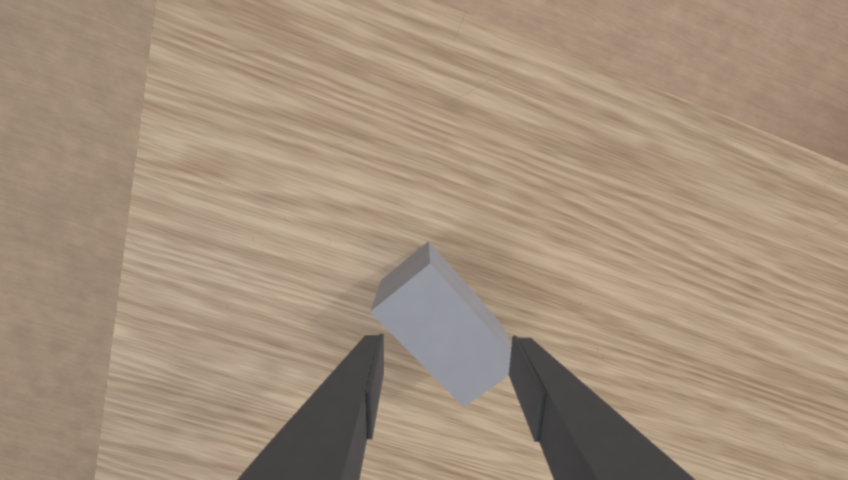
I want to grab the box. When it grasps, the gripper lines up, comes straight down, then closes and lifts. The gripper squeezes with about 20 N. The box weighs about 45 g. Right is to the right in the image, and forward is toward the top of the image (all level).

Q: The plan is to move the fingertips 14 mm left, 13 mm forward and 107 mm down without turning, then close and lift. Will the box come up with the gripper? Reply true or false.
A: false

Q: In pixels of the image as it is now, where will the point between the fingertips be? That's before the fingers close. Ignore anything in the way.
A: [414, 240]

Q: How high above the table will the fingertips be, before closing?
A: 11 mm

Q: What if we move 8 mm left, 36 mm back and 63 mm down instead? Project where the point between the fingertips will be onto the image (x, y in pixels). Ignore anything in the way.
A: [423, 345]

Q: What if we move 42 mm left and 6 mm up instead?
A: [323, 365]

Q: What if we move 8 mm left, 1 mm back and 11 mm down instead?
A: [423, 340]

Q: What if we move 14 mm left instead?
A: [407, 354]

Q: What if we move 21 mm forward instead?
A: [448, 299]

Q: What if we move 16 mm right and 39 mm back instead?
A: [487, 445]

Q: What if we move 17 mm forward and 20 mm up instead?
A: [453, 341]
